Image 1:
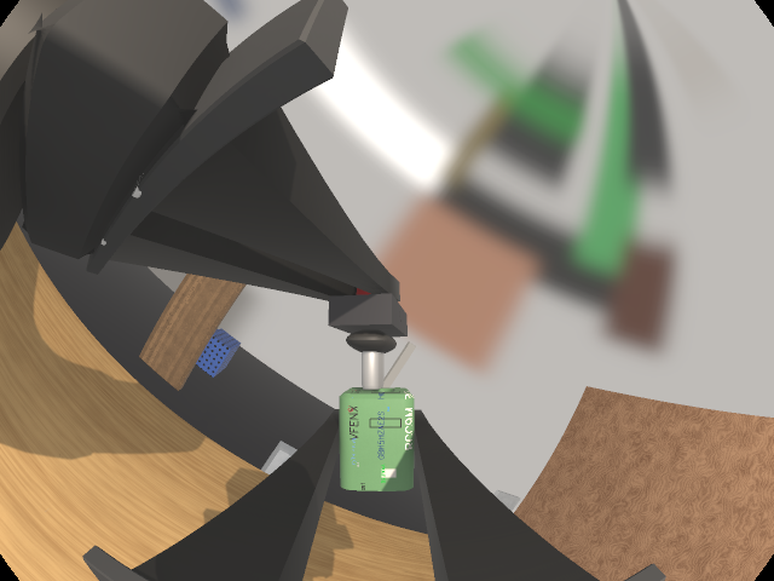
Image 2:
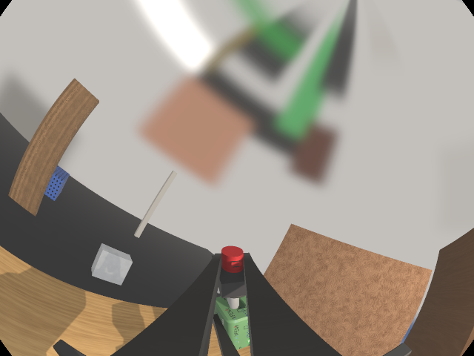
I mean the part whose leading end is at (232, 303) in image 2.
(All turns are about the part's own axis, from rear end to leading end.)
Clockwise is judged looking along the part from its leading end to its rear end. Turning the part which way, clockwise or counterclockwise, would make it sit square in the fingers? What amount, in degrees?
counterclockwise, 15 degrees

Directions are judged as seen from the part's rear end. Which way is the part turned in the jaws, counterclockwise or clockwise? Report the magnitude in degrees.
counterclockwise, 15 degrees

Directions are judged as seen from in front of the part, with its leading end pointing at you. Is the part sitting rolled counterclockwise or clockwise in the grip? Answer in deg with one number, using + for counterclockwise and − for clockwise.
-15

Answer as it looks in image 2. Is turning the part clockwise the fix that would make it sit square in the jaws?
yes
